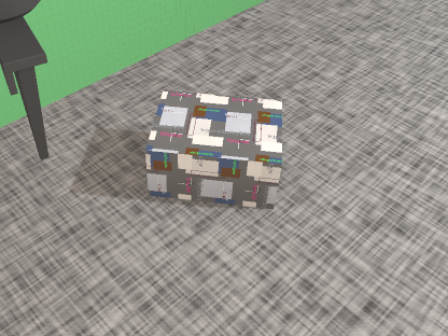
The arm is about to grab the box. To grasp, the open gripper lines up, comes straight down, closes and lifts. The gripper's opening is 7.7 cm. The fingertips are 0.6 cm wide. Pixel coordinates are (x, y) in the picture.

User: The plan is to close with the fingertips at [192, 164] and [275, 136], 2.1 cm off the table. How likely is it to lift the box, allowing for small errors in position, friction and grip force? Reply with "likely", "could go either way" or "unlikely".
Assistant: unlikely
